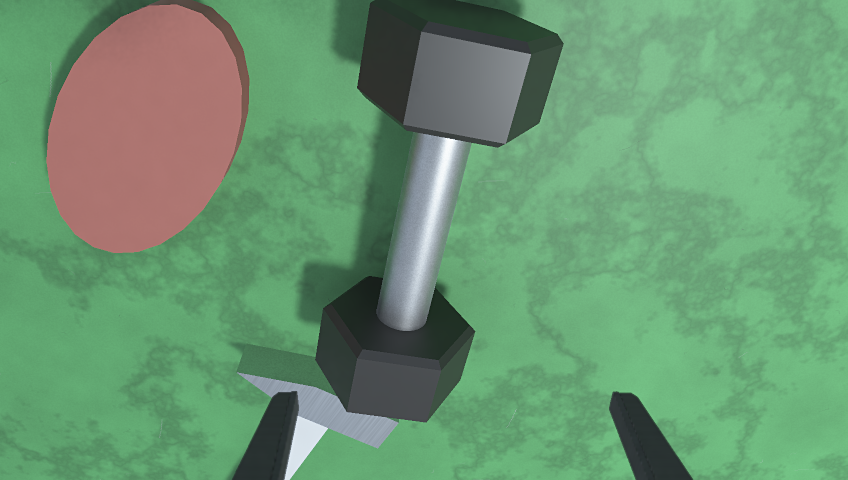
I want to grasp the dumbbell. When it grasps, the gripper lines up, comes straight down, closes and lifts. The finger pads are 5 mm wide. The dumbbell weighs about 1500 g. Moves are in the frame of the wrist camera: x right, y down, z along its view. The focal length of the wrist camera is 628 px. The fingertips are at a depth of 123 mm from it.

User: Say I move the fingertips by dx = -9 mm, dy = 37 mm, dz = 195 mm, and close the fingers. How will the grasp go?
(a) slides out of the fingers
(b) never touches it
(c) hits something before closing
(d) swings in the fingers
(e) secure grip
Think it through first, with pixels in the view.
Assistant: Open fingertips: [358, 373] and [479, 374]
Their height above the table: 29 mm
Way in: clear.
The fingers overlap it by 34 mm from their tips.
They meet a corner or a slope.
That's too steep for friction to hold.
Answer: a

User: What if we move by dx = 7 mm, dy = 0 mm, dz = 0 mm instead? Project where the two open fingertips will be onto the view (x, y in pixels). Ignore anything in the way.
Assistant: [332, 399] and [643, 399]
